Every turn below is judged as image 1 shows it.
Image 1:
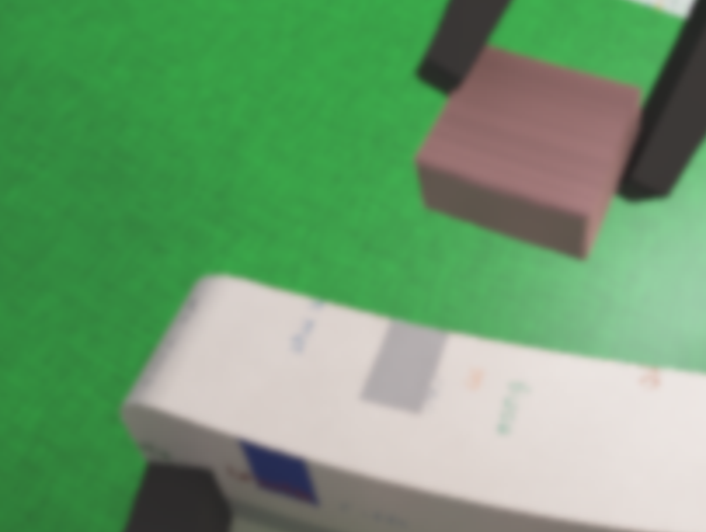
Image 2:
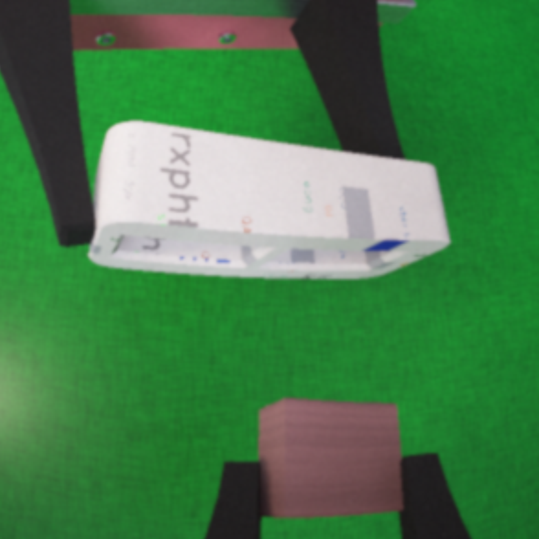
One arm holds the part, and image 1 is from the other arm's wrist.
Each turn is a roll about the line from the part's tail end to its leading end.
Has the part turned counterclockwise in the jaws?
yes
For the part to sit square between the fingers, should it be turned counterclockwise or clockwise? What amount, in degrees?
clockwise, 25 degrees
